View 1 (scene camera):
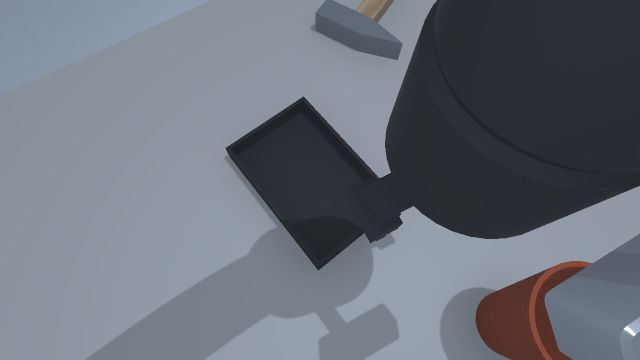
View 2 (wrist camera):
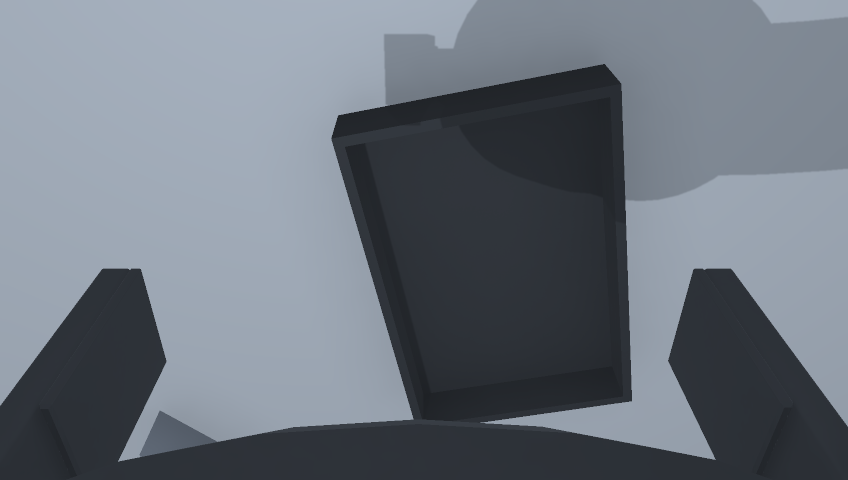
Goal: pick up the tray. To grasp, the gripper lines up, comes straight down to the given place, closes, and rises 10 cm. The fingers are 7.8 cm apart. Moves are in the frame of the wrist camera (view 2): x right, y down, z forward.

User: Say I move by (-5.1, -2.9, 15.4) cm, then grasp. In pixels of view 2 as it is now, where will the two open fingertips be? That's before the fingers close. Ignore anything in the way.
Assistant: (190, 194) and (390, 195)

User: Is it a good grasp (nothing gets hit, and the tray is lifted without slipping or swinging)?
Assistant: Yes

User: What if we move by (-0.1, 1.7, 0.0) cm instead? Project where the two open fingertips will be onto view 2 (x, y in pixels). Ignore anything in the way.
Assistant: (149, 430) and (674, 429)

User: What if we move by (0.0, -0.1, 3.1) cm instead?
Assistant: (221, 292) and (616, 292)

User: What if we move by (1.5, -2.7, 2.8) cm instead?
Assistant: (295, 160) and (700, 161)

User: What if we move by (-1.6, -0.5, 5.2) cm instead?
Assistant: (180, 269) and (517, 269)

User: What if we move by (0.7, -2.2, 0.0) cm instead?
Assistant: (203, 169) and (727, 170)

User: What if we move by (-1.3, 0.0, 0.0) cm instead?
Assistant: (68, 316) and (593, 316)
